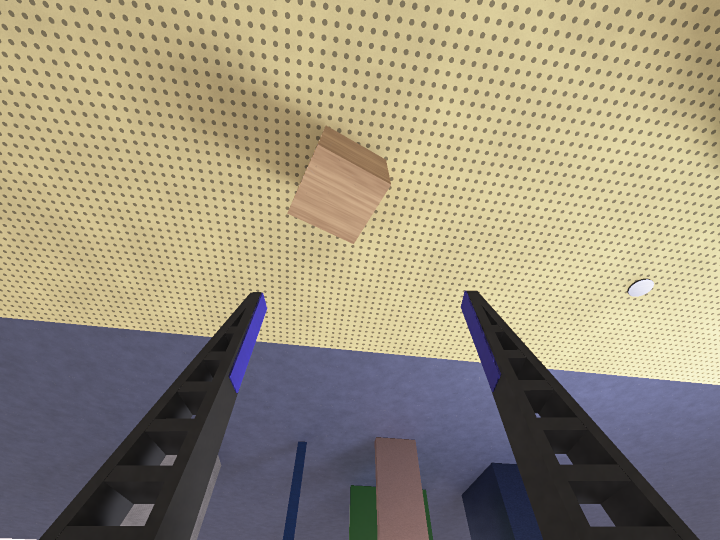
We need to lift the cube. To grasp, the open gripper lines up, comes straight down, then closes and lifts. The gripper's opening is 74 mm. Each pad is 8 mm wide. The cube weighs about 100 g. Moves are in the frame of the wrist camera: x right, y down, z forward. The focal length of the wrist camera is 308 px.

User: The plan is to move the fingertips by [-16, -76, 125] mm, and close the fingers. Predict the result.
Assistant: It's held firmly, and lifts cleanly.
